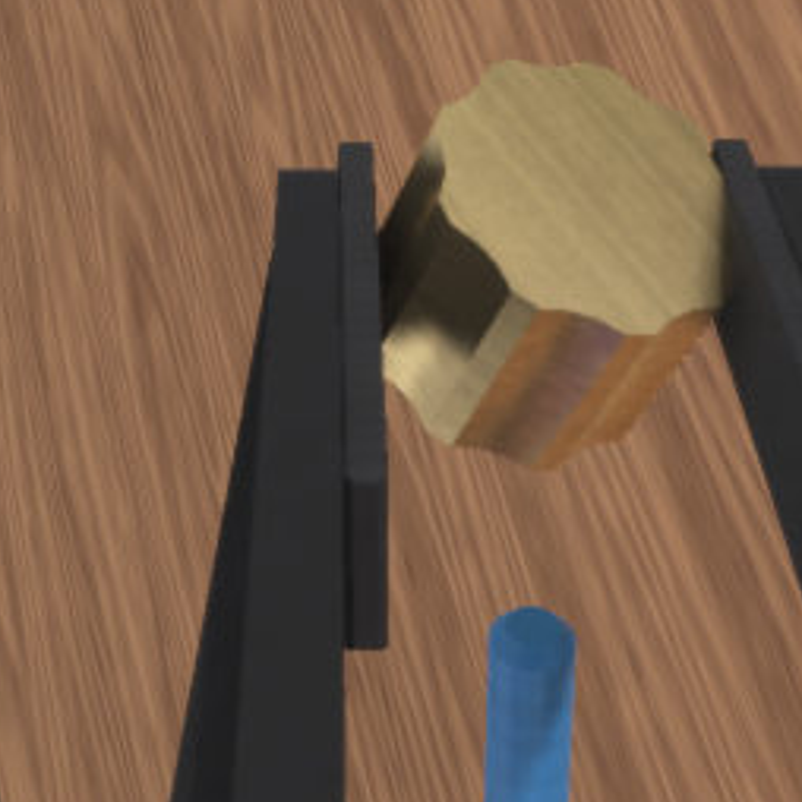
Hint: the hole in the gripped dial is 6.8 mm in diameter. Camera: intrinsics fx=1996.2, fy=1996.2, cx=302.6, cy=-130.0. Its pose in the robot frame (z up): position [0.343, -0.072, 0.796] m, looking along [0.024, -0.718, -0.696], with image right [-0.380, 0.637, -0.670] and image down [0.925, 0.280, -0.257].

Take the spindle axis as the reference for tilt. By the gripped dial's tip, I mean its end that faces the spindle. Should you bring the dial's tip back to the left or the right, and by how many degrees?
The right, 19°
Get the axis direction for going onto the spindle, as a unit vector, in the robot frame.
[0.86, 0.00, -0.51]
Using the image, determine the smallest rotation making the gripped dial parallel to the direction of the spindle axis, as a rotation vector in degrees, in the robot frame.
[14, -1, 23]
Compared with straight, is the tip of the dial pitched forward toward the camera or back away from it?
The tip is pitched back away from the camera.
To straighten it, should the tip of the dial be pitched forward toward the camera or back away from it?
The tip should be pitched forward toward the camera.
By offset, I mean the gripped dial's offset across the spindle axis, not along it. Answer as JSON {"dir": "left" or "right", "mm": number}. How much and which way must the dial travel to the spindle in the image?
{"dir": "right", "mm": 3}
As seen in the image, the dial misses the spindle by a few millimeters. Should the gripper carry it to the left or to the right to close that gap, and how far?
To the right, 3 mm
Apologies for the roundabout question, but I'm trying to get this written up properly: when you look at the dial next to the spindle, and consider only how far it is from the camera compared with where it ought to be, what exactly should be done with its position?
Move it farther from the camera
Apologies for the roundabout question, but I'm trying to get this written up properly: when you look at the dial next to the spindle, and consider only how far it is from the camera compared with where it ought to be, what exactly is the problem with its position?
It's too close to the camera
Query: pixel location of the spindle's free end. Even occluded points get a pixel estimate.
(532, 625)
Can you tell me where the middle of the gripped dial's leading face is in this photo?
(502, 330)
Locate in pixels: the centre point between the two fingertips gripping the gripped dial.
(539, 213)
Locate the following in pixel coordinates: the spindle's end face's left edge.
(505, 623)
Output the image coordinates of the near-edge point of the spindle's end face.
(532, 645)
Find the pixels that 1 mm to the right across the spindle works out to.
13.7
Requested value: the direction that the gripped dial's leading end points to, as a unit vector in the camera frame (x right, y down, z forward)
[-0.27, 0.69, 0.67]
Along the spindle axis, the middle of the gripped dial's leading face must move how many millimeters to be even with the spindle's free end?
28 mm
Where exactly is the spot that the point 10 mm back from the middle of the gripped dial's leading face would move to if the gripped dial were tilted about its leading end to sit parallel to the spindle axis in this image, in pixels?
(505, 201)
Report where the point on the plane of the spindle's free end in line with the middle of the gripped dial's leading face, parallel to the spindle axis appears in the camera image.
(493, 651)
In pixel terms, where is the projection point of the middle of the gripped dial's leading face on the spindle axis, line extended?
(544, 308)
